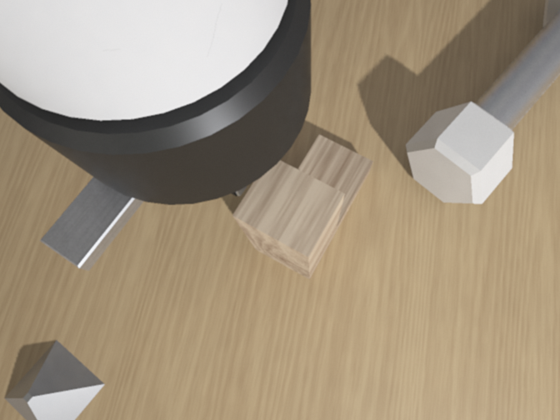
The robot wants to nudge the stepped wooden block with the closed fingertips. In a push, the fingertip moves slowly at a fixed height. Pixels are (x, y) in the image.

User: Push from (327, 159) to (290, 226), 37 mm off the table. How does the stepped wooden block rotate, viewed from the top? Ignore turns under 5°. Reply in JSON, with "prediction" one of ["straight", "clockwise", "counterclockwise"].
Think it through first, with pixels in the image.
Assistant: In the image, it goes mostly down.
The center of mass is at (302, 214). Projected to the push's height, it's at (301, 206).
The push's line passes through the center of mass.
Pushing down, through the center of mass, slides it with almost no turn.
Answer: {"prediction": "straight"}
